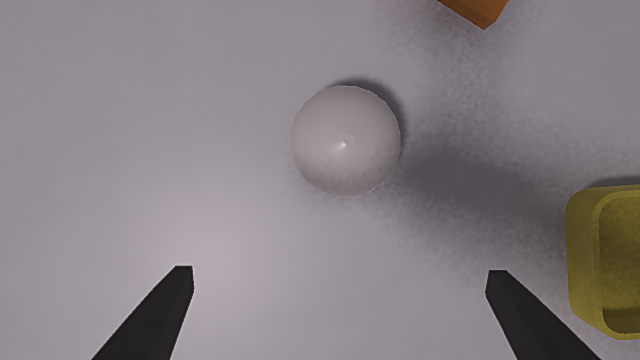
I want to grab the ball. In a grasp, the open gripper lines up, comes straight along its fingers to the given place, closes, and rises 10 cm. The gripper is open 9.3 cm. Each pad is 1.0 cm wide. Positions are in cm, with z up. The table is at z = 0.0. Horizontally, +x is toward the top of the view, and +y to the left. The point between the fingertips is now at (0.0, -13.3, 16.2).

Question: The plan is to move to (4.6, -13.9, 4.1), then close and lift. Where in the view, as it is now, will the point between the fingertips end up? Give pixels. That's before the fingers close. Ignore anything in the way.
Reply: (337, 143)

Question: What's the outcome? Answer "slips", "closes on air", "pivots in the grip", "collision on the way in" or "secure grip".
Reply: secure grip

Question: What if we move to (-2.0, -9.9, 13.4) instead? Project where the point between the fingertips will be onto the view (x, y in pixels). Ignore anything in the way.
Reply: (246, 312)

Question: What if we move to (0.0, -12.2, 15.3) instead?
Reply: (306, 271)
